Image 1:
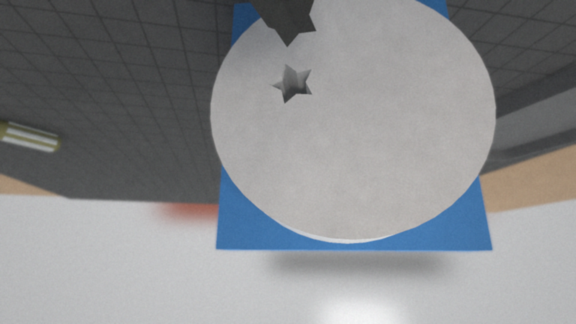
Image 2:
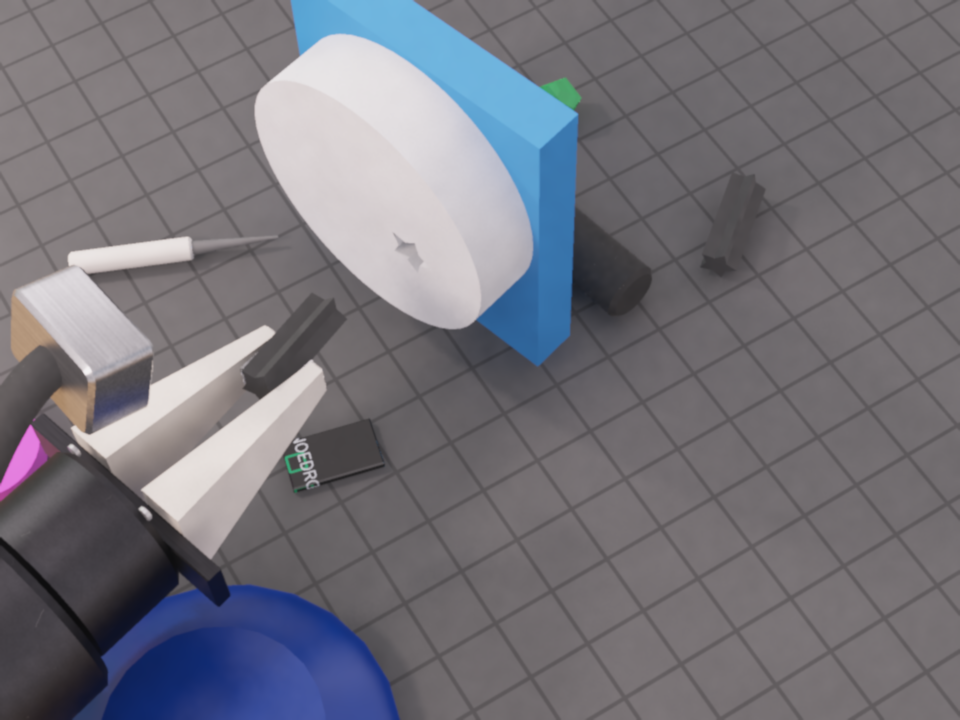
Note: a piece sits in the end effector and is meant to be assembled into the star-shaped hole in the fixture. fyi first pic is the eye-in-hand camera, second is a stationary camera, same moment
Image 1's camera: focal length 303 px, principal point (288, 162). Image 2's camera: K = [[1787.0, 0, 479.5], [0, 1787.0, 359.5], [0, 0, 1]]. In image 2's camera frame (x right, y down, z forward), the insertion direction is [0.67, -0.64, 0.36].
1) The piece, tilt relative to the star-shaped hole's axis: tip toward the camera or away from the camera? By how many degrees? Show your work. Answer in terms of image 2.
If it were straight, the piece would be seen about 71° from end-on
It's seen about 56° from end-on
Its back end leans 71 - 56 = 15° toward the camera, so its tip points away from the camera
Final answer: Away, 15 deg

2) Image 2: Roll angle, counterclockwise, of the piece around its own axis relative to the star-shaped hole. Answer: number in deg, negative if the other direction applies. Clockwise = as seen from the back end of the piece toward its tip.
+1

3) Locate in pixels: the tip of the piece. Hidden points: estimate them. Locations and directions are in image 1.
(293, 20)

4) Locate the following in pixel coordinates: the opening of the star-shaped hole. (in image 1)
(292, 82)

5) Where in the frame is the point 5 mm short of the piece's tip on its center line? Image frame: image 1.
(288, 11)

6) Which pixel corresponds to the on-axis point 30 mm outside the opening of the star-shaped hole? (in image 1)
(283, 32)

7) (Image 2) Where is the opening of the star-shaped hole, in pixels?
(409, 253)

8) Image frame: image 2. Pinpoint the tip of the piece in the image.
(327, 309)

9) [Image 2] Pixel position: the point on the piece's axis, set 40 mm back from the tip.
(262, 382)

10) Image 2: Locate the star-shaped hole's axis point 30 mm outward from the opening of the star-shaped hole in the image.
(351, 306)

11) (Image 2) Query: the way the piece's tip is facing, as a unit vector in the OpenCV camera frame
[0.50, -0.64, 0.59]

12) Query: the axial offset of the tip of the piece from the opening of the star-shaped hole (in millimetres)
37.5 mm

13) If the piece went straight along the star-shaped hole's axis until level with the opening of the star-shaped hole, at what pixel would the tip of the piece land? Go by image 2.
(401, 243)

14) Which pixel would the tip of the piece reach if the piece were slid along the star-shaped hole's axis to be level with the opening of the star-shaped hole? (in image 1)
(302, 88)

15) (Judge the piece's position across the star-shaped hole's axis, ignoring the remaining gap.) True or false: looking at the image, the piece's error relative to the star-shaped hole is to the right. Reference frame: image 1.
True

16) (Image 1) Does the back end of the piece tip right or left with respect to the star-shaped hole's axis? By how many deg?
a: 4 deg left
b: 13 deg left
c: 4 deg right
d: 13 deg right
b

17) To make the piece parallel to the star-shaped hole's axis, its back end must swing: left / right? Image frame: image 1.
Right
